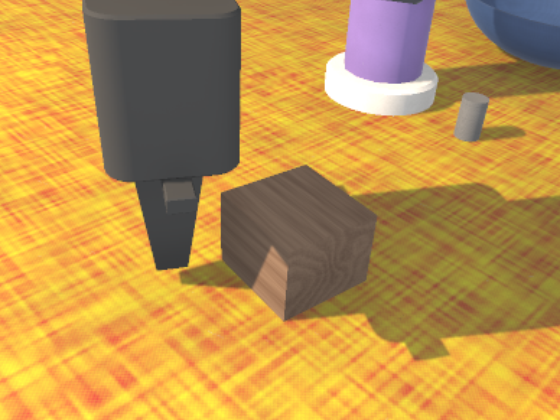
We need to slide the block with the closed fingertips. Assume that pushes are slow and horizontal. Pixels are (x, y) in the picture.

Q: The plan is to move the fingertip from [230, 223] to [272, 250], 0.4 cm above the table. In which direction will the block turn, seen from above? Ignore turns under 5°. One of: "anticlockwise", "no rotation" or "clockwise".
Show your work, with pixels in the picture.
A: In the picture, it goes mostly right.
The center of mass is at [295, 238]. Projected to the push's height, it's at [293, 263].
The push's line passes through the center of mass.
Pushing right, through the center of mass, slides it with almost no turn.
Answer: no rotation
